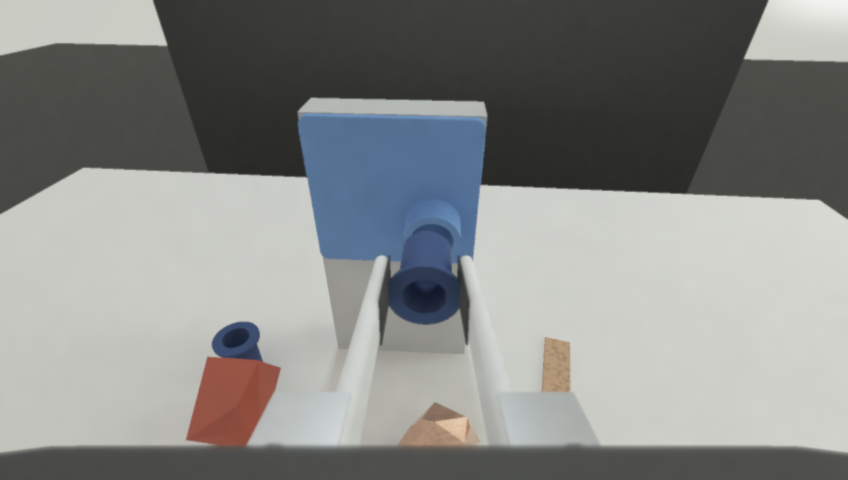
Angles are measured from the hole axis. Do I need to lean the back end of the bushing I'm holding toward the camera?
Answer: No.
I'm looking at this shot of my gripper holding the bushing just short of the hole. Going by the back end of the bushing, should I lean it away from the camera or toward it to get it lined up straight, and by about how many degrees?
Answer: Away from the camera, 2°
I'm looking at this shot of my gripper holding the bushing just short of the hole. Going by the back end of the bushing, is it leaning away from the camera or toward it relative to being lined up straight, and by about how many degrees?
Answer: Toward the camera, 2°
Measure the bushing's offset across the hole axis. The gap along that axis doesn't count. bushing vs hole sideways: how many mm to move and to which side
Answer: 2 mm, right
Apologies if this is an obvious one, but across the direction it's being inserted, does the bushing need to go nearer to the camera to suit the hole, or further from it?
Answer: further
